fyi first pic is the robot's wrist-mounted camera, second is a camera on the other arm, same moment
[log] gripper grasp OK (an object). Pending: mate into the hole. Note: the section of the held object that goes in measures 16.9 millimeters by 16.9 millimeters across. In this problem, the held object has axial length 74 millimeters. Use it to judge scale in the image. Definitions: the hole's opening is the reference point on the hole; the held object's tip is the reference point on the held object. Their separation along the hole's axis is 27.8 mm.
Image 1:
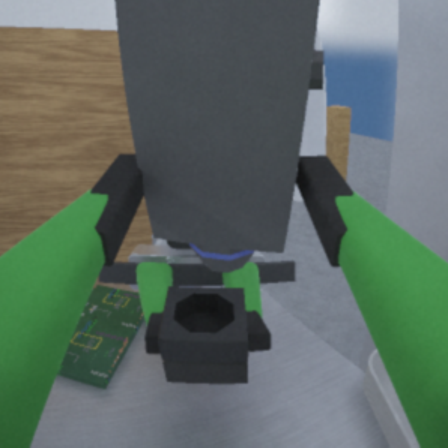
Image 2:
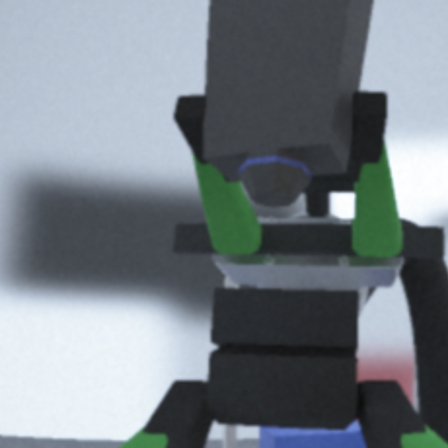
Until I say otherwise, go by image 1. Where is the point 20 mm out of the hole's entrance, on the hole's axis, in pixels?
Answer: [201, 265]

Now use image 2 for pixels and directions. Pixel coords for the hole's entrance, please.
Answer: [292, 303]

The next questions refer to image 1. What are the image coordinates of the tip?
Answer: [224, 261]

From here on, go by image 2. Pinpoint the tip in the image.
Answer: [272, 199]

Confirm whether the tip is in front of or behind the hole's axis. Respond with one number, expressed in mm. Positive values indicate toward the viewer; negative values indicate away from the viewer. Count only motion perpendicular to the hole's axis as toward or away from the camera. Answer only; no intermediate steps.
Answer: -9.2

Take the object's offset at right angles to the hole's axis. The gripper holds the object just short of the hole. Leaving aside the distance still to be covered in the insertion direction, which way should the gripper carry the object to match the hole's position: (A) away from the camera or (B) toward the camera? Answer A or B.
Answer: B

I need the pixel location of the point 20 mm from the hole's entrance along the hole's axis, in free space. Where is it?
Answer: [297, 216]

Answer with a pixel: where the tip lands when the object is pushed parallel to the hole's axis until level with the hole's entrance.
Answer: [265, 310]

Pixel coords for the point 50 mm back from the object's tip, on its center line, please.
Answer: [287, 40]

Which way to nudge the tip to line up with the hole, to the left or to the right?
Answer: right

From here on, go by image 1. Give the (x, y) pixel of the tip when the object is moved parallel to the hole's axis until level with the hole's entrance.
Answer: [227, 329]

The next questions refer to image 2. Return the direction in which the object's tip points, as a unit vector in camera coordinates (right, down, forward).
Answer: [-0.04, 0.98, -0.17]

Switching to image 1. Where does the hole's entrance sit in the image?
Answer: [204, 312]

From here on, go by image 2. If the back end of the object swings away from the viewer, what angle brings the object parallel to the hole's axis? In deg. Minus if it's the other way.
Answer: 3.8

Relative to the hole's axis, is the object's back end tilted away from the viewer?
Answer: no
